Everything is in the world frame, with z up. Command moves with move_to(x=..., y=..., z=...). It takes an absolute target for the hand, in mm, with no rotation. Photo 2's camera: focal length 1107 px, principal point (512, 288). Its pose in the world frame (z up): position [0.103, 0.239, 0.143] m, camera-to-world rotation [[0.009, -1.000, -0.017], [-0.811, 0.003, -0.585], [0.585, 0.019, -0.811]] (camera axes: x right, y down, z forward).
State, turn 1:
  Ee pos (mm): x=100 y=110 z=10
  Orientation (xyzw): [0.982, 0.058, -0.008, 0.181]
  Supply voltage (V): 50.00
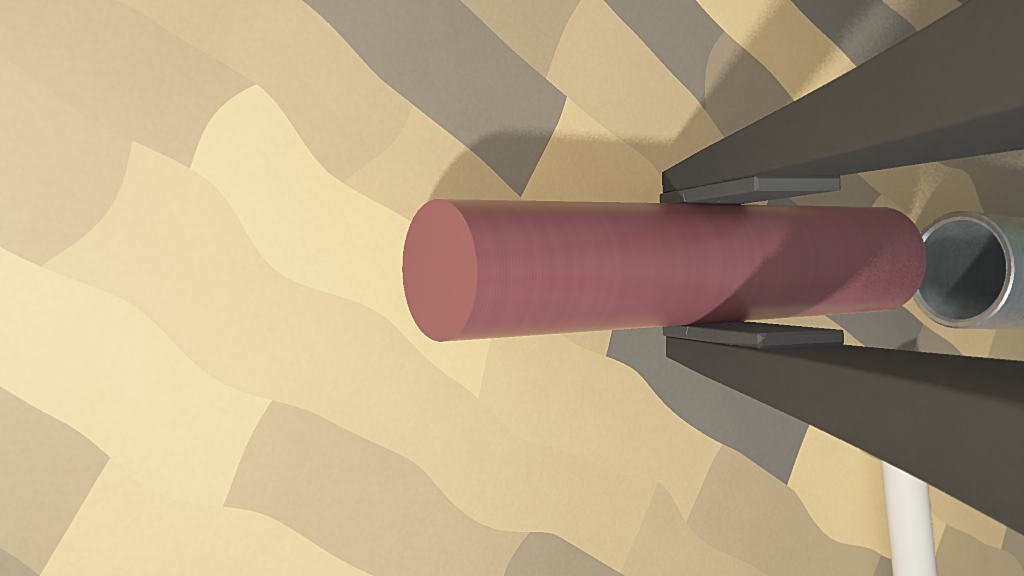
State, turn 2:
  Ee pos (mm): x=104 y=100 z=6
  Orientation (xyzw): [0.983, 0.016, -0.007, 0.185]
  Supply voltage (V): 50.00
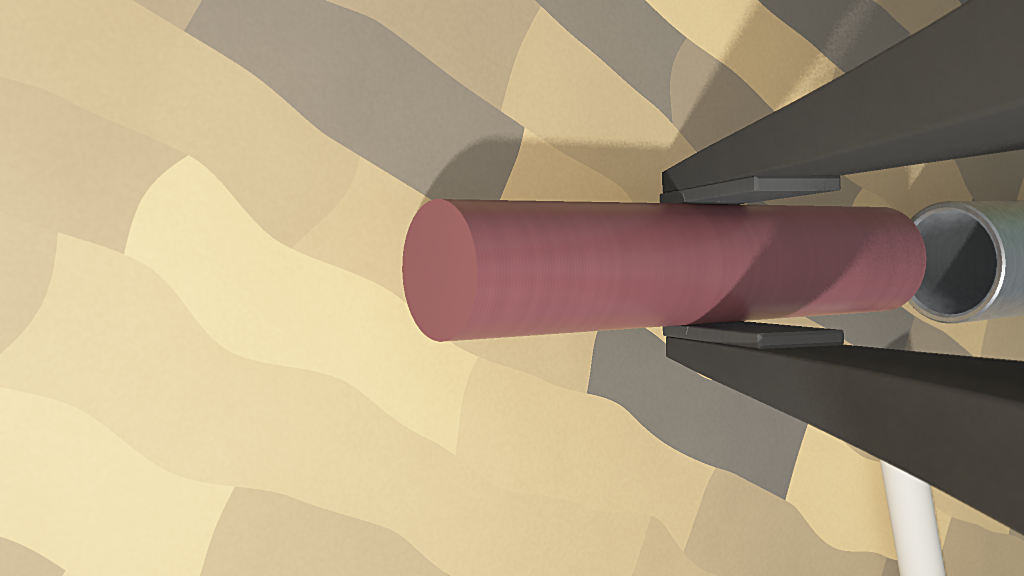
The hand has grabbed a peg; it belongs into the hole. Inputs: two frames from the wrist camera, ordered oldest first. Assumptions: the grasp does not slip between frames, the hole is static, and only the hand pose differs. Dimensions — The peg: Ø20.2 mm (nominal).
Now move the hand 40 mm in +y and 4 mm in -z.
move_to(x=104, y=140, z=2)
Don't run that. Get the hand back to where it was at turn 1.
move_to(x=100, y=110, z=10)
